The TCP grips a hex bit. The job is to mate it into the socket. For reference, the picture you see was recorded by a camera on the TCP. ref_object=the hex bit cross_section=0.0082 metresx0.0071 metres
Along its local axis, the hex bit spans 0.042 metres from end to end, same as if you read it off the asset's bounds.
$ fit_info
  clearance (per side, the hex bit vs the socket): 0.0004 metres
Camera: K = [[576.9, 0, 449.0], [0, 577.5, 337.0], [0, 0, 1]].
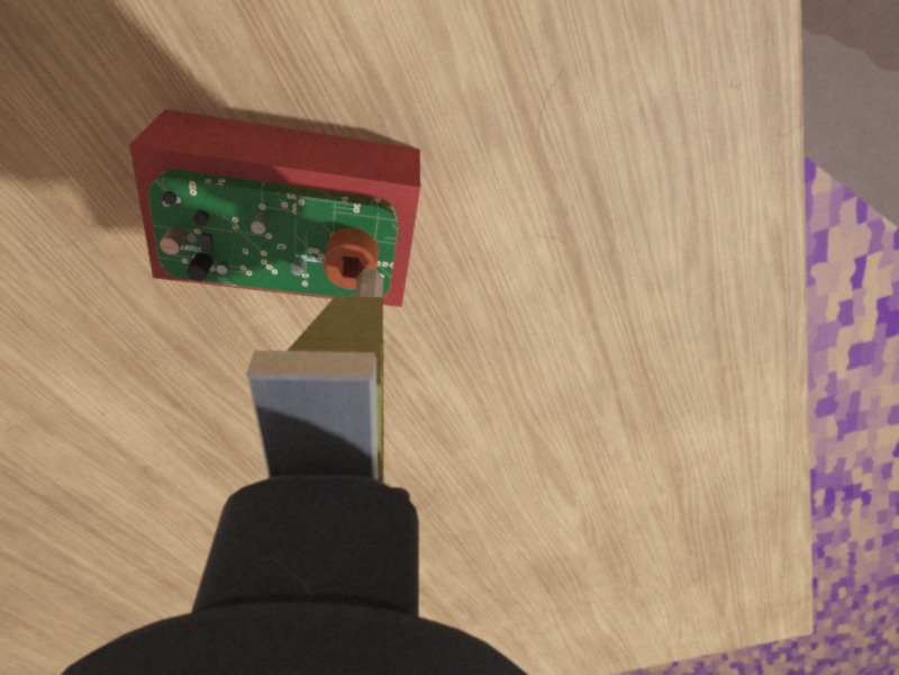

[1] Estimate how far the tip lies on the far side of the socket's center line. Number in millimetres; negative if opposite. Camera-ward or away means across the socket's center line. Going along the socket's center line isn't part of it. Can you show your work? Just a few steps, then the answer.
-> Tip at (370, 278), socket at (350, 267)
Gap along the axis ≈ 6.8 mm
Pushed straight in, it lands at (371, 266)
Its miss has a component of 4.9 px toward the camera
Scale that way ≈ 2.63 px/mm
Offset = 4.9 / 2.63 = 1.9 mm
Answer: -1.9
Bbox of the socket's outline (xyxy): [336, 256, 363, 278]
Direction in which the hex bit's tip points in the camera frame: [-0.05, -0.64, 0.76]
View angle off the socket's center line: 33°
